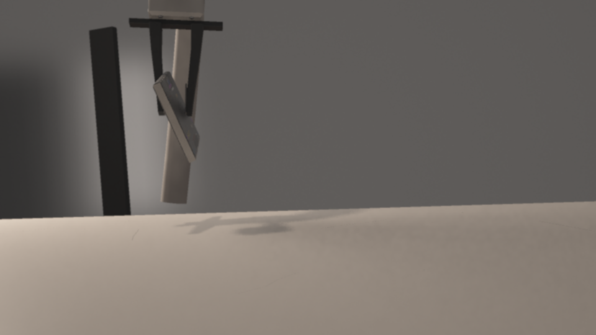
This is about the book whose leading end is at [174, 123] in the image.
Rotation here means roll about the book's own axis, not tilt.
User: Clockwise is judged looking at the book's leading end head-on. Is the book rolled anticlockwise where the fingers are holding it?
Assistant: yes
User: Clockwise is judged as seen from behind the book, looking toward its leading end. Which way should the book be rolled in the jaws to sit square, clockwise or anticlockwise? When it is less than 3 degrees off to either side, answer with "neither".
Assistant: anticlockwise
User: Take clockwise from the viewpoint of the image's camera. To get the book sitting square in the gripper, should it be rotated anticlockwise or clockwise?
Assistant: clockwise
